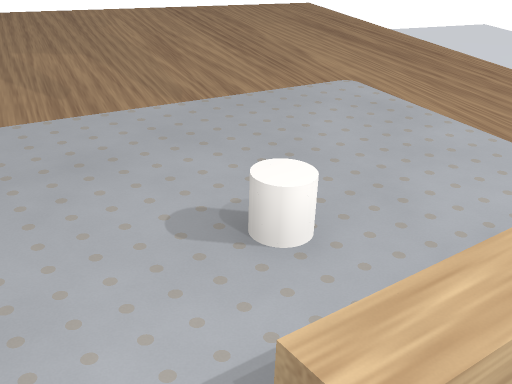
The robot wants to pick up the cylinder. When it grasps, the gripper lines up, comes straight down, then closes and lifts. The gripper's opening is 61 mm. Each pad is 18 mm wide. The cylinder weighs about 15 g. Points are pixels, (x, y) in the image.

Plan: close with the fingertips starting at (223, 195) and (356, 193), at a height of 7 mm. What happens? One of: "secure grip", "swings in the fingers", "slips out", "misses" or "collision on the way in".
slips out
